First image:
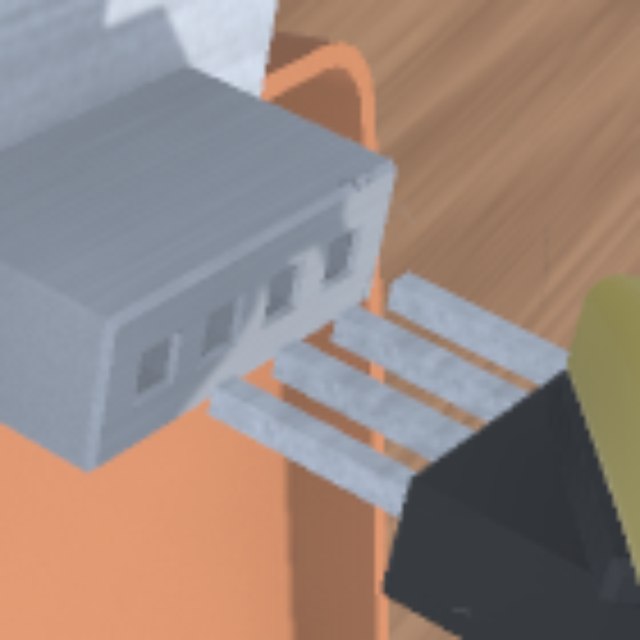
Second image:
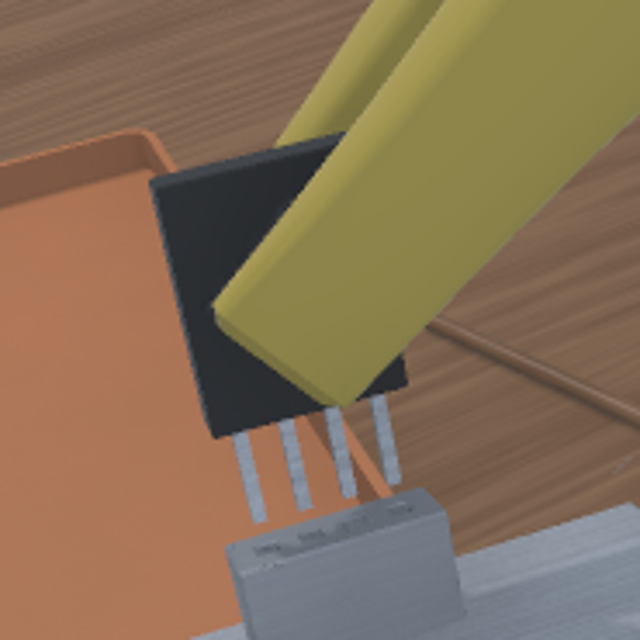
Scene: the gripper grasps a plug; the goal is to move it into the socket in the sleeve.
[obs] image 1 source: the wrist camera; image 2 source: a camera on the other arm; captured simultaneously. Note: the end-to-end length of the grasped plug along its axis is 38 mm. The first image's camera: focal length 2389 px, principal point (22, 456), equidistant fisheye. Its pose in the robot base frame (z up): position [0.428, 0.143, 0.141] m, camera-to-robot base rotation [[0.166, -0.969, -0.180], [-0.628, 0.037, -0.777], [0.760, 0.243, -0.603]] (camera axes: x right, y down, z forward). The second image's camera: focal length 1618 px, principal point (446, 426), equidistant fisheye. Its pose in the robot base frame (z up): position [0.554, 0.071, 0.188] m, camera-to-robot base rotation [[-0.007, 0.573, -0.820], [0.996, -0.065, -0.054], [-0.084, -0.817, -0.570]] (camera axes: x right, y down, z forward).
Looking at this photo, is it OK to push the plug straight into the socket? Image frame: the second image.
No. Twist the plug 2° counterclockwise, as seen from its back end. Then slide it straight in.
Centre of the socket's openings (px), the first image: (254, 311)
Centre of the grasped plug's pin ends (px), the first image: (313, 339)
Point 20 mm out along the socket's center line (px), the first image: (612, 500)
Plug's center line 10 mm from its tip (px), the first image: (491, 431)
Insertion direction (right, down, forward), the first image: [-0.76, -0.44, 0.48]
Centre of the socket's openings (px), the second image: (334, 527)
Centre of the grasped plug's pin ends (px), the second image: (326, 500)
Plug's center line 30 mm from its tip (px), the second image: (270, 237)
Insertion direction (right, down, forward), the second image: [0.17, 0.91, 0.37]
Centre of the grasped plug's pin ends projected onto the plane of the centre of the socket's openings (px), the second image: (332, 528)
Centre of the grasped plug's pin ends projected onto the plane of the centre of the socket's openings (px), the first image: (256, 309)
